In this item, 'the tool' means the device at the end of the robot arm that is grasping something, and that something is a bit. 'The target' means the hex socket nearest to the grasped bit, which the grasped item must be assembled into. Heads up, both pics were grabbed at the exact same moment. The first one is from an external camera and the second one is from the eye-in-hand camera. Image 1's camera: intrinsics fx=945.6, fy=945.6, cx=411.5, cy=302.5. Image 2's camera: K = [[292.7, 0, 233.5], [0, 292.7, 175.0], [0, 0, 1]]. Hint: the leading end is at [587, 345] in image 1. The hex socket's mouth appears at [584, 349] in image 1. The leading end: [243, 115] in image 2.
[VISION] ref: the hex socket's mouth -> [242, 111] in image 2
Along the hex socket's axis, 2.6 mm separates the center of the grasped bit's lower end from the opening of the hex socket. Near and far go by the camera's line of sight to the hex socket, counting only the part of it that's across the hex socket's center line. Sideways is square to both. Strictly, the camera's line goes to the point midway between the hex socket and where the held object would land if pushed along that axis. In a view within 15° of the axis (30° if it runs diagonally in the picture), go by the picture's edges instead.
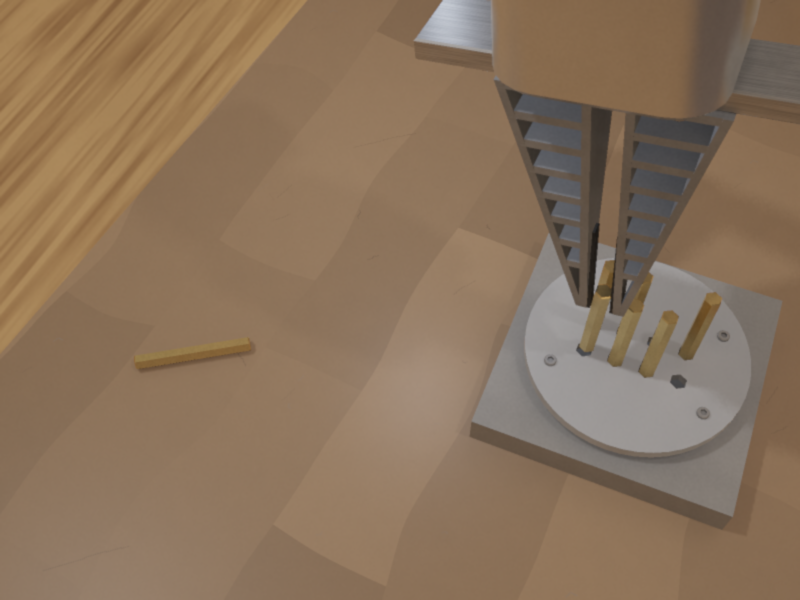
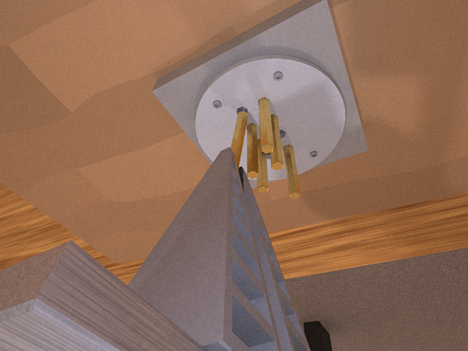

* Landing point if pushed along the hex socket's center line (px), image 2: [243, 112]
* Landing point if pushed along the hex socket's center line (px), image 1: [586, 349]
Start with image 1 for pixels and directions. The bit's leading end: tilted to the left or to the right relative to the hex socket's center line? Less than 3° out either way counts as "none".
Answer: none
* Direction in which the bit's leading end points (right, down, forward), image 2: [0.14, -0.75, 0.64]
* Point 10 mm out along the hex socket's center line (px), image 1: [589, 334]
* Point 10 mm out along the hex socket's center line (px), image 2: [241, 123]
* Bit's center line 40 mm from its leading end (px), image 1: [604, 291]
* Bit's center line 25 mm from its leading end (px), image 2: [235, 151]
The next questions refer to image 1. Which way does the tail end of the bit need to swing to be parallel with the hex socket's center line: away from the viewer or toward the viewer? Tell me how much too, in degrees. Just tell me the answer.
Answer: Away, 7°
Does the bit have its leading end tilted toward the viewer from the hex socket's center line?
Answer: No
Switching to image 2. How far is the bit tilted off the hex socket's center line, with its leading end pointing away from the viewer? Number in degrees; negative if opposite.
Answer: -3
